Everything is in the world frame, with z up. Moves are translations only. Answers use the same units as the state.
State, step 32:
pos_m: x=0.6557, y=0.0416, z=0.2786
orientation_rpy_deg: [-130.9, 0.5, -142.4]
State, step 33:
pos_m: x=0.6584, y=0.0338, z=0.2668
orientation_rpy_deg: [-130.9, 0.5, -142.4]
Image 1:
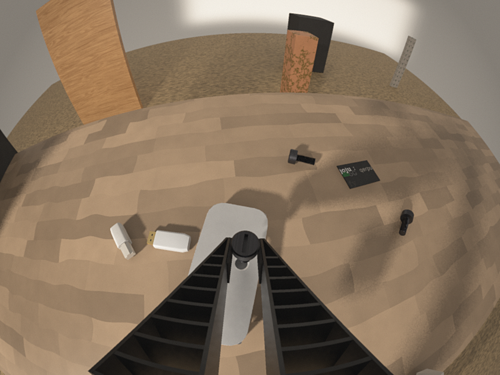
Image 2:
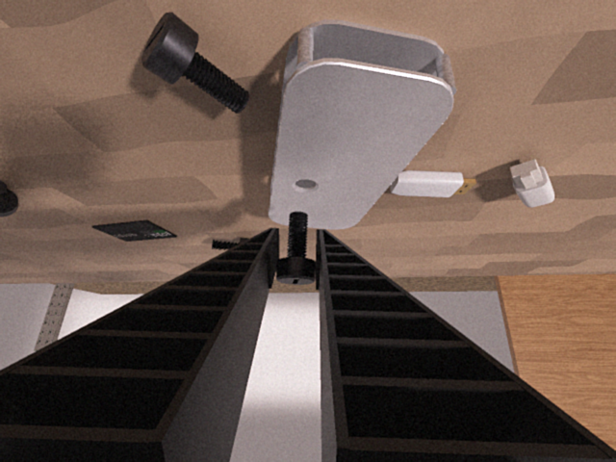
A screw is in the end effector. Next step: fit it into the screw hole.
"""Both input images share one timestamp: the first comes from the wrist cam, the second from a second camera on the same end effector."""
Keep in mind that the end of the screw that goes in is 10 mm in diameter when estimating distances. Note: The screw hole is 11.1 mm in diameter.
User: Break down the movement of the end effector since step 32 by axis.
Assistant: x=0.0027, y=-0.0078, z=-0.0118
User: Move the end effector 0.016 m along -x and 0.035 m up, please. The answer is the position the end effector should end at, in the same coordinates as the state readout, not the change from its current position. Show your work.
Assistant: Now at x=0.6584, y=0.0338, z=0.2668
Move by x=-0.0160, y=0.0000, z=0.0350
x: 0.6584 - 0.0160 = 0.6424
y: 0.0338 + 0.0000 = 0.0338
z: 0.2668 + 0.0350 = 0.3018
Answer: x=0.6424, y=0.0338, z=0.3018
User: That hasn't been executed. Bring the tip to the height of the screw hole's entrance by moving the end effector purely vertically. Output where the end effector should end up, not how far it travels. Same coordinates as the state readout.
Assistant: x=0.6584, y=0.0338, z=0.2509
